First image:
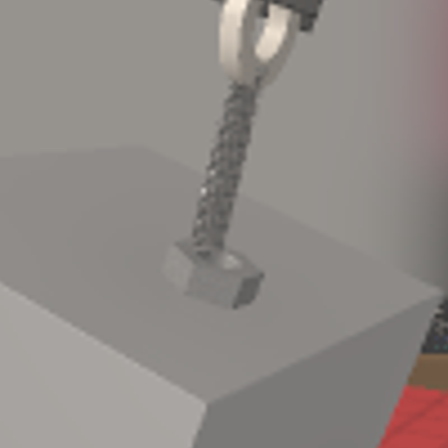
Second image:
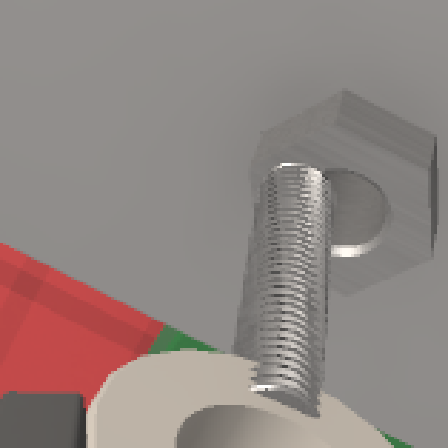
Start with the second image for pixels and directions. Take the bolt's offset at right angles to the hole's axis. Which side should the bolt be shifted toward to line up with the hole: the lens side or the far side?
the far side
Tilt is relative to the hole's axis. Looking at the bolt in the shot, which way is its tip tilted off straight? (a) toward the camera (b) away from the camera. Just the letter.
b
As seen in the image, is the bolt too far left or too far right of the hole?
Too far left
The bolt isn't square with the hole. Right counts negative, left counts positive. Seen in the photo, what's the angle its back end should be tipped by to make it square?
6°
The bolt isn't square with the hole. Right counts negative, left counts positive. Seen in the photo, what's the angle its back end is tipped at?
-6°
